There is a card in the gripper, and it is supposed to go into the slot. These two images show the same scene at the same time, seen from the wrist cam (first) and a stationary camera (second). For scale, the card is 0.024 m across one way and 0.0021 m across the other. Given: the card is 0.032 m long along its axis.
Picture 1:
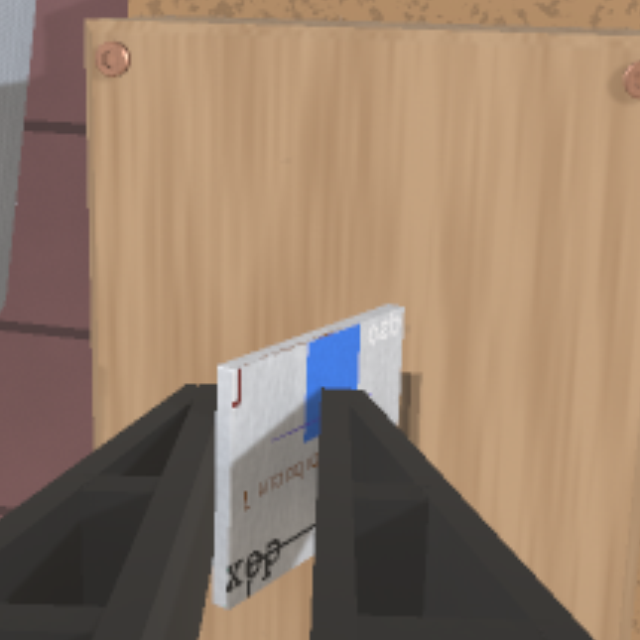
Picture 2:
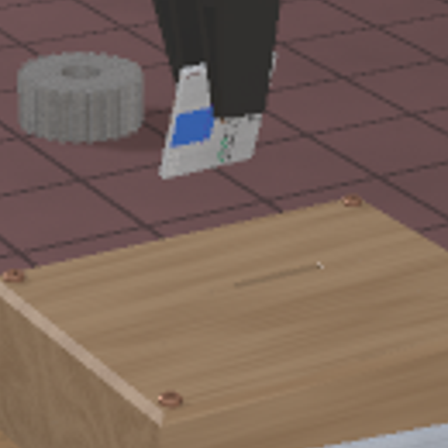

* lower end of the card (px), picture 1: (392, 404)
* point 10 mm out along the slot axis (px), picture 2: (278, 237)
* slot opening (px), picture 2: (277, 275)
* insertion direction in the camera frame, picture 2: [-0.03, 0.92, 0.38]
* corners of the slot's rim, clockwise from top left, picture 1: (400, 373), (420, 375), (413, 531), (393, 528)
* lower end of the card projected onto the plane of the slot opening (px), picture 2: (203, 288)
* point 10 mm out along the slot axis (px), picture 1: (396, 481)

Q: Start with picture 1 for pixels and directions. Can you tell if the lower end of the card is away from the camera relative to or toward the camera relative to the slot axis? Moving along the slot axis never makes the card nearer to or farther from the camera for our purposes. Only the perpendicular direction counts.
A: toward
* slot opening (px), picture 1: (407, 453)
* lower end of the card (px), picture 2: (205, 166)
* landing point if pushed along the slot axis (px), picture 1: (425, 328)
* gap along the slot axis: 31.5 mm

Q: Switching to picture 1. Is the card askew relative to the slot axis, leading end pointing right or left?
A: right

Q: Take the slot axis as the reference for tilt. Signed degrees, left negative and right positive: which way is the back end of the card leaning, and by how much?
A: -21°
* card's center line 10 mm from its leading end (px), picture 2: (213, 134)

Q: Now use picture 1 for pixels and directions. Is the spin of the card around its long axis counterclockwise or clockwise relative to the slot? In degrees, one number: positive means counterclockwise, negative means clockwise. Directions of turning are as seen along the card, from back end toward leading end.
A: 0
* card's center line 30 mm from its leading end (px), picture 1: (235, 483)

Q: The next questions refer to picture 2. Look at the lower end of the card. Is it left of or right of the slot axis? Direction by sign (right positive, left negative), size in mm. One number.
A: -17.7

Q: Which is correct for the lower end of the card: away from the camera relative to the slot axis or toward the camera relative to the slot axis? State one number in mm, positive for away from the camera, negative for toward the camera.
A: -8.9

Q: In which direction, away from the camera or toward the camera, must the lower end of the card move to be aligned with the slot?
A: away

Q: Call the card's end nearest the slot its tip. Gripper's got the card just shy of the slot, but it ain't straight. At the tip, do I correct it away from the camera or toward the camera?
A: Toward

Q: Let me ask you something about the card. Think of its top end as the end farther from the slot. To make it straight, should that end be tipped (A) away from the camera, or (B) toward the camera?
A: A
